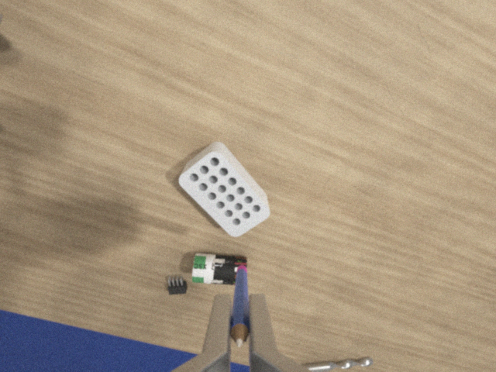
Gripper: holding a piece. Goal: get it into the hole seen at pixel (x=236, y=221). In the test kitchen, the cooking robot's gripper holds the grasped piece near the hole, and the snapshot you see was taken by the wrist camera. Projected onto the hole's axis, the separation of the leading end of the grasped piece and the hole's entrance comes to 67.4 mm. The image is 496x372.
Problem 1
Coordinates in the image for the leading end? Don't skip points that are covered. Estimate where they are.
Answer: (241,270)
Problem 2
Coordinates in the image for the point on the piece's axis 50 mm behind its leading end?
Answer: (241,289)
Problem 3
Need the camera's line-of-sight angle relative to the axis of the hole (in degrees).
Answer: 34 degrees
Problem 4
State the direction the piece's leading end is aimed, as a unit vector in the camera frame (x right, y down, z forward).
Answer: [-0.01, 0.10, 1.00]
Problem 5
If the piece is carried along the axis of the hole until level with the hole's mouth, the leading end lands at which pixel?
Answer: (241,221)
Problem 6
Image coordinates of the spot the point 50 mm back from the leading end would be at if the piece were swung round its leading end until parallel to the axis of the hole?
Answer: (242,330)
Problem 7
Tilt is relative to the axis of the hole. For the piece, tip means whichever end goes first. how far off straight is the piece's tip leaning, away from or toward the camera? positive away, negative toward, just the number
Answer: +32°
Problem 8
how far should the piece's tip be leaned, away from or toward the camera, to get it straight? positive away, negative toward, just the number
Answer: -32°
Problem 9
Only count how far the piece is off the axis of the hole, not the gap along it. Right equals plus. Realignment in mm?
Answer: -5.1 mm
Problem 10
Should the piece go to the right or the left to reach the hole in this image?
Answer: The left
